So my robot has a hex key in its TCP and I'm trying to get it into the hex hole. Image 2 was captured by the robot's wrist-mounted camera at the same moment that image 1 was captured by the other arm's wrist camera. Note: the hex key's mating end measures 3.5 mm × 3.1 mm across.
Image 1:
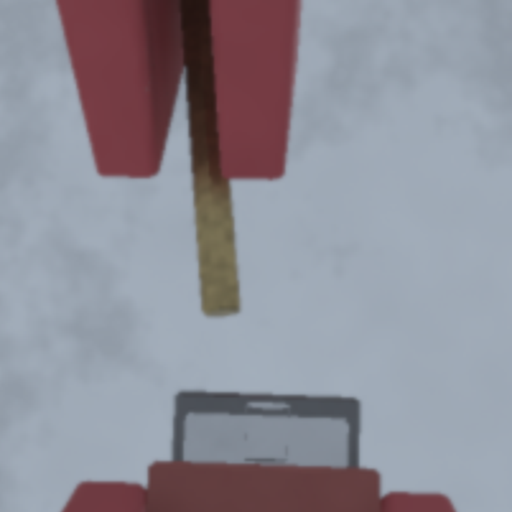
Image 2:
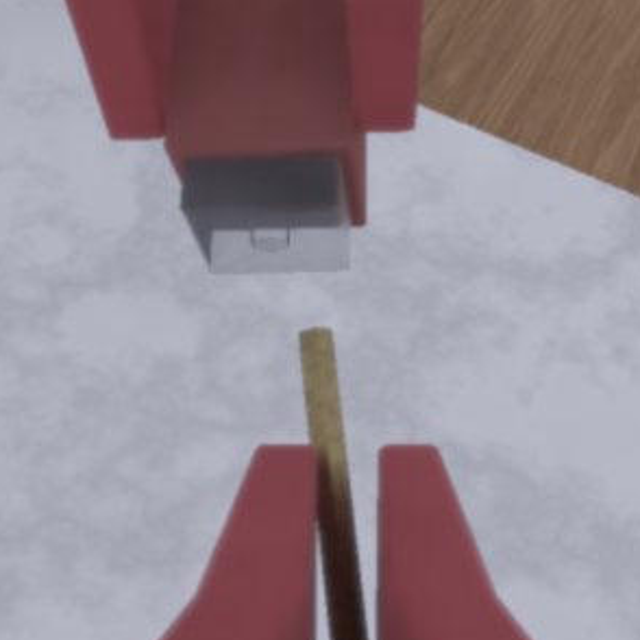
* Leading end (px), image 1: (221, 313)
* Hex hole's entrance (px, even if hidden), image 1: (267, 405)
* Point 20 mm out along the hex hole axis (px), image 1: (277, 161)
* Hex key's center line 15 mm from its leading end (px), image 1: (208, 138)
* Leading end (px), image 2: (315, 332)
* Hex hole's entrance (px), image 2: (269, 244)
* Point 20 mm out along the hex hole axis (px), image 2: (260, 466)
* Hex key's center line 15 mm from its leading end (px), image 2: (333, 502)
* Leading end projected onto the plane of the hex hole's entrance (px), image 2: (316, 254)
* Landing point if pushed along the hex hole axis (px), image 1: (217, 407)
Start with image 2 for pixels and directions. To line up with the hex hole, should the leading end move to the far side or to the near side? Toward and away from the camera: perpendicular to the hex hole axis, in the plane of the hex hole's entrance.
Near side
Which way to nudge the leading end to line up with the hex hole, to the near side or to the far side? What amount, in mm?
2 mm to the near side
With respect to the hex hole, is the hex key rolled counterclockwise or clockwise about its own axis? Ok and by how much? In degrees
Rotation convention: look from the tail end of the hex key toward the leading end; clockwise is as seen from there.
4.5° clockwise
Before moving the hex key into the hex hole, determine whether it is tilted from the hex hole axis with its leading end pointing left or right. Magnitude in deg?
7.0° left
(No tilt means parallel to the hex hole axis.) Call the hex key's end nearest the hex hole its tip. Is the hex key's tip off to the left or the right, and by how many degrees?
The left, 7.0°
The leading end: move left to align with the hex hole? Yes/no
Yes
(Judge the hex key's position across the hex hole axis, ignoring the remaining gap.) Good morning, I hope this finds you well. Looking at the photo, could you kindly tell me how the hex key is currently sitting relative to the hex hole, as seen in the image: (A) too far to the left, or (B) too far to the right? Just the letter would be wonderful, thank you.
B
